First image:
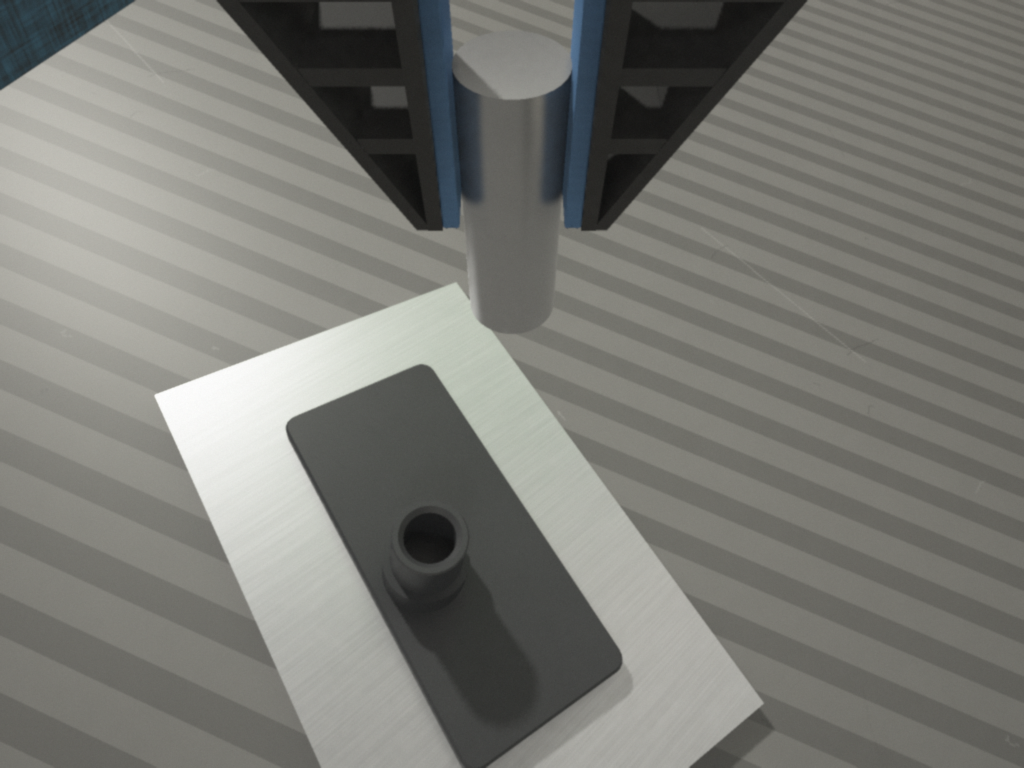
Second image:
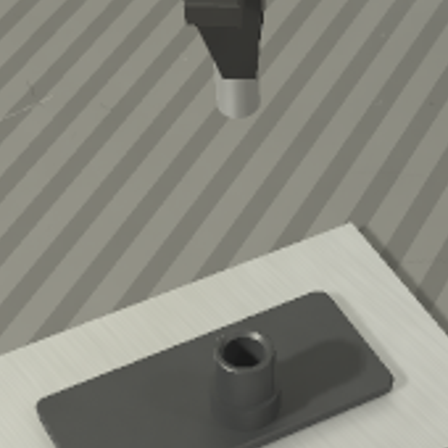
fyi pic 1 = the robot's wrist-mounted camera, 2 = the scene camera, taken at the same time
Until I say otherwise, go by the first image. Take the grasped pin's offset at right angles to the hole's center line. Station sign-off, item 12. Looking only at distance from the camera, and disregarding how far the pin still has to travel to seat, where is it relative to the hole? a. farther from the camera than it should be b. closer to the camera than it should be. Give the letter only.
a
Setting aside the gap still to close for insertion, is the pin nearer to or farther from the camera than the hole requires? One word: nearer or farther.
farther
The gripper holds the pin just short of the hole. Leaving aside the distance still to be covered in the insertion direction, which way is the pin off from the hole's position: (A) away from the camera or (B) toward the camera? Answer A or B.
A
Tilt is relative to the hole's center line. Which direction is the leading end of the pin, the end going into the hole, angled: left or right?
right
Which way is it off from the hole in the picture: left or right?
Right
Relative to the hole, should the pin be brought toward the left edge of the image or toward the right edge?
It should be brought toward the left edge.
